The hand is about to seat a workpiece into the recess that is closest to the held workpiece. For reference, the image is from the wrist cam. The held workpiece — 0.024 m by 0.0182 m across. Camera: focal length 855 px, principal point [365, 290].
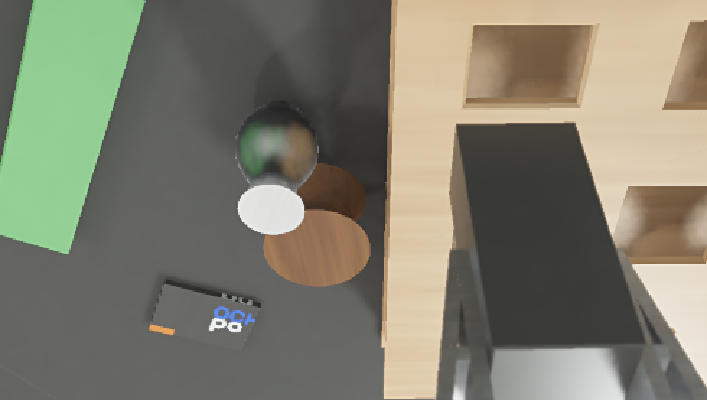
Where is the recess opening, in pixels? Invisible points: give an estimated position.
[527, 67]

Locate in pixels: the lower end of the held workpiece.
[509, 157]

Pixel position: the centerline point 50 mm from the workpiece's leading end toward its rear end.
[551, 343]

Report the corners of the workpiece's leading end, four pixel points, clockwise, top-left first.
[457, 124], [572, 122], [557, 188], [450, 190]

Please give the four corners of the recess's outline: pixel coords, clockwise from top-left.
[474, 27], [594, 26], [577, 105], [465, 105]

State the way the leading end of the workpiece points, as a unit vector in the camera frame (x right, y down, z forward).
[-0.03, -0.73, 0.68]

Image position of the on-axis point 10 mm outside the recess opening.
[534, 93]

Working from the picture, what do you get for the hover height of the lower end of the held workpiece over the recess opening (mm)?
23 mm

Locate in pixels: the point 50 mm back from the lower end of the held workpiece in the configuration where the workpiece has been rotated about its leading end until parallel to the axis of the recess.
[547, 344]

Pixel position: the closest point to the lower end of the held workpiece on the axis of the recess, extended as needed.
[543, 131]

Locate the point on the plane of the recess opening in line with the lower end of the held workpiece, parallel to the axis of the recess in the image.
[496, 93]

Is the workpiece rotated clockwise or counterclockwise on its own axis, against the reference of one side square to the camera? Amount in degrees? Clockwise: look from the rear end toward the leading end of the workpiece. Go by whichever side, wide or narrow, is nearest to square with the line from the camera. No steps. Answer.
Clockwise, 17°

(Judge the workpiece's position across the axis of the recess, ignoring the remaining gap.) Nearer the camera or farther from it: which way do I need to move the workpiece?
Nearer the camera.

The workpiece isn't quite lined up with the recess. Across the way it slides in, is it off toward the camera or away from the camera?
away

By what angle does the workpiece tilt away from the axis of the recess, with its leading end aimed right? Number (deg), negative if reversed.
-1

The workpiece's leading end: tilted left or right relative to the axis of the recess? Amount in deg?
Left, 1°
